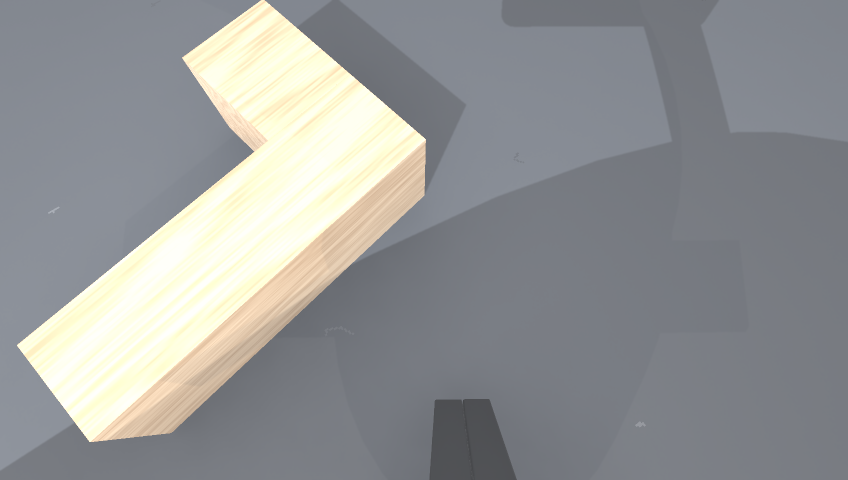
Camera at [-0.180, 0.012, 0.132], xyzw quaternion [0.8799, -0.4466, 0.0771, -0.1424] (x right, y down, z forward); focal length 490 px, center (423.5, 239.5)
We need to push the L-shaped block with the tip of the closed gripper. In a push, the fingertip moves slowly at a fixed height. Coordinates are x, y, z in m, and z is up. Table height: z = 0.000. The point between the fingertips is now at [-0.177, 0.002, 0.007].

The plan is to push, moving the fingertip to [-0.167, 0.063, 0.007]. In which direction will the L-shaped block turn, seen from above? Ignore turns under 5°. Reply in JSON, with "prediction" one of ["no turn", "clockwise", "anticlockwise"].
{"prediction": "no turn"}
